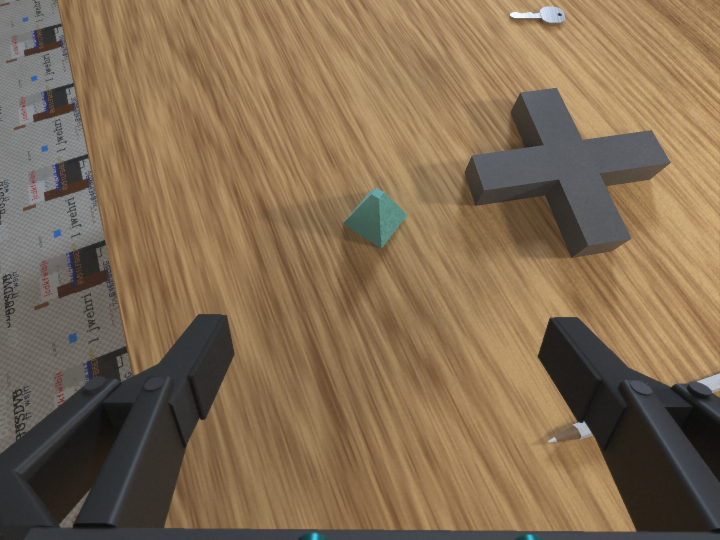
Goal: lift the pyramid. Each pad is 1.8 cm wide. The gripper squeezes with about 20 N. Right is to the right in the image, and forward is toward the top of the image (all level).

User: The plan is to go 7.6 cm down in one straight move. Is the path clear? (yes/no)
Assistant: yes
